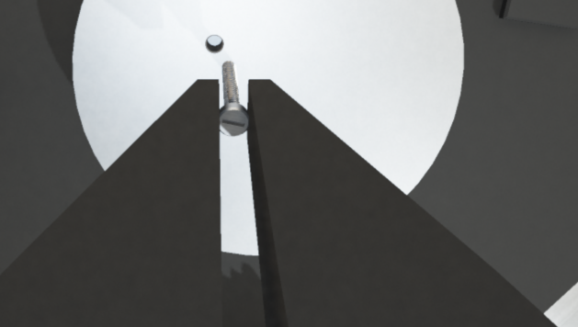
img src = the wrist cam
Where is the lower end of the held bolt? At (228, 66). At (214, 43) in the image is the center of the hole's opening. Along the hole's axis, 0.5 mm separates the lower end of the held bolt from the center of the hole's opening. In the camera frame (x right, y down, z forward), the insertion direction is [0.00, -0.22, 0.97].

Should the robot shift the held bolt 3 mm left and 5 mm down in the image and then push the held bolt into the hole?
No. That move goes the wrong way. Swing the held bolt's back end 15° up in the image, pivoting on its tip. Shift the held bolt 3 mm left and 5 mm up in the image. Then guide it straight in.
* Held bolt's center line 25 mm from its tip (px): (233, 121)
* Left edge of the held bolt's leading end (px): (221, 66)
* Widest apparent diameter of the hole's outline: 16 px
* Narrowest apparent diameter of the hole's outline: 16 px
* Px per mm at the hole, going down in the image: 4.8
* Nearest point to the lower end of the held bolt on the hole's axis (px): (214, 44)
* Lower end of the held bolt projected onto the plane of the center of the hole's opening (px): (228, 66)
